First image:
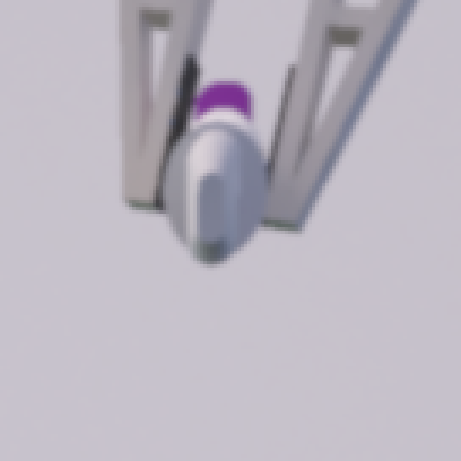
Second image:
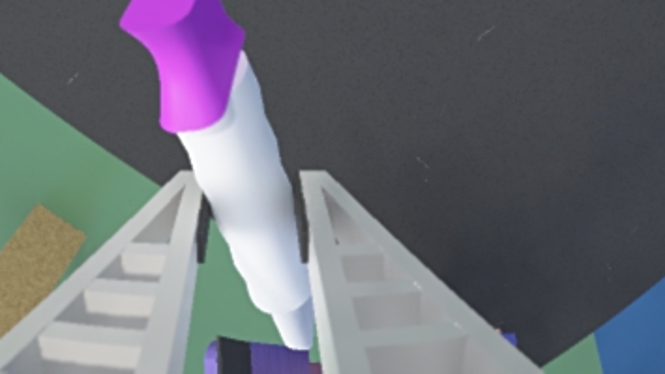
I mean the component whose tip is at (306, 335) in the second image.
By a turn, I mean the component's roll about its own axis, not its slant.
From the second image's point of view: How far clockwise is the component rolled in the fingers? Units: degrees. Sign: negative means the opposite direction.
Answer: +7

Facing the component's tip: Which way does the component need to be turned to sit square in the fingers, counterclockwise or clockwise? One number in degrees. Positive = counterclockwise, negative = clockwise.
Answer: -7

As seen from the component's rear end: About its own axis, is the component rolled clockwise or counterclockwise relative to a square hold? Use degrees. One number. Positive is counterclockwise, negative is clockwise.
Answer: -7

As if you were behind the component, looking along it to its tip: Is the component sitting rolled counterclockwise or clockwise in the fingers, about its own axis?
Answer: clockwise
